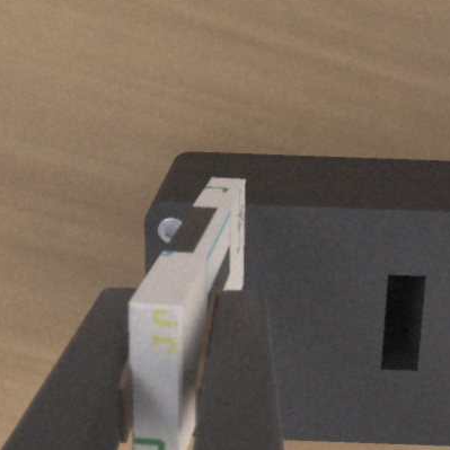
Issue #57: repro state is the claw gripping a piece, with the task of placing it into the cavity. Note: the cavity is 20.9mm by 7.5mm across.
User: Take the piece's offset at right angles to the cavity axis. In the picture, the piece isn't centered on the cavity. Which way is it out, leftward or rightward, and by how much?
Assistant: Leftward, 32 mm

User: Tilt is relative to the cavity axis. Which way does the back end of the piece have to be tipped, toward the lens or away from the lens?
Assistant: Away from the lens

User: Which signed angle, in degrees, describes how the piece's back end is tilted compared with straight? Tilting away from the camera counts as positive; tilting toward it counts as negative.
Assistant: -3°

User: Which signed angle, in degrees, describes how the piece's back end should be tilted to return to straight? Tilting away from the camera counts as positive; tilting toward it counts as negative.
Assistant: +3°

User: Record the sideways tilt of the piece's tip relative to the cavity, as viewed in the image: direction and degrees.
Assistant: Right, 3°

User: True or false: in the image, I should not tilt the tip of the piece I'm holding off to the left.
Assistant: False

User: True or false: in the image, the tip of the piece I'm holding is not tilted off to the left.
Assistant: True

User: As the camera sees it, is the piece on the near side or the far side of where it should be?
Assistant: the near side

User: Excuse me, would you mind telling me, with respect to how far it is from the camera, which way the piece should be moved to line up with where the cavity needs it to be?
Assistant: Farther from the camera

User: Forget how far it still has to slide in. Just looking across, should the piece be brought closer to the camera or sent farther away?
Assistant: farther away
